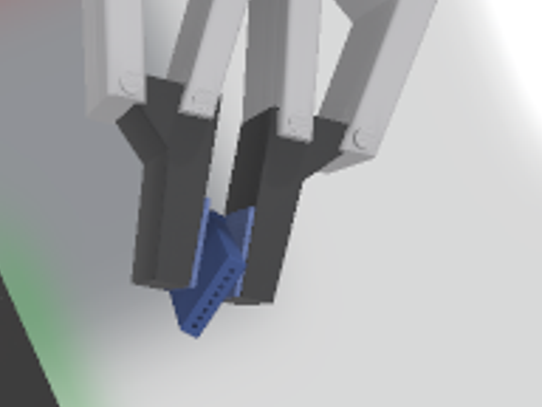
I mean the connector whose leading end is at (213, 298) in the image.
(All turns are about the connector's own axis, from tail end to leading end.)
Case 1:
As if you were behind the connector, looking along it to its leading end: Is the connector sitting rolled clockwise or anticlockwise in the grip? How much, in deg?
Anticlockwise, 16.1 degrees
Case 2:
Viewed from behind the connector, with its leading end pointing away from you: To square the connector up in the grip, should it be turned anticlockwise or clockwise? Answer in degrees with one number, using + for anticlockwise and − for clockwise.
-16.1
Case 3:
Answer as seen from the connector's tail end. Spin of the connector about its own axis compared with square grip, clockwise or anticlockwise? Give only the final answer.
Anticlockwise
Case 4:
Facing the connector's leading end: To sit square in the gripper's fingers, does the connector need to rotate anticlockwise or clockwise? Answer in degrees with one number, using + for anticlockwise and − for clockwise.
16.1
